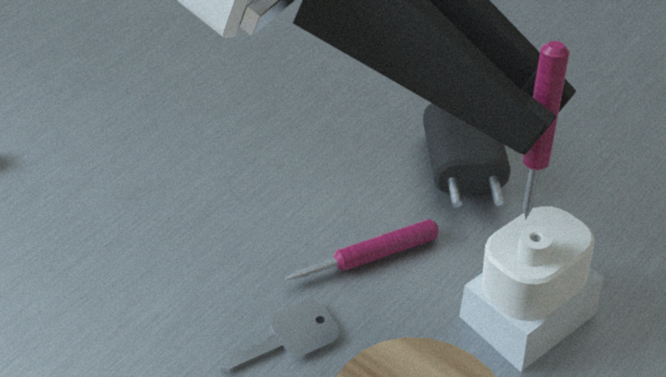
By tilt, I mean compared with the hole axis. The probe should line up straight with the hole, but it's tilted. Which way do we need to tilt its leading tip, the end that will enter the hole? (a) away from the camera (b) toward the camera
a
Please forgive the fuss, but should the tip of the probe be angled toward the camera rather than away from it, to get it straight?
No
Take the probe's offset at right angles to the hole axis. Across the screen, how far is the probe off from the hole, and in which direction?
4.8 mm to the left
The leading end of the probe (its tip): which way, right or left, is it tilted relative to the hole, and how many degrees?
Left, 2°
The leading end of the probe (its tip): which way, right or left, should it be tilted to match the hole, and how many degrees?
Right, 2°
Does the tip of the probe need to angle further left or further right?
Further right
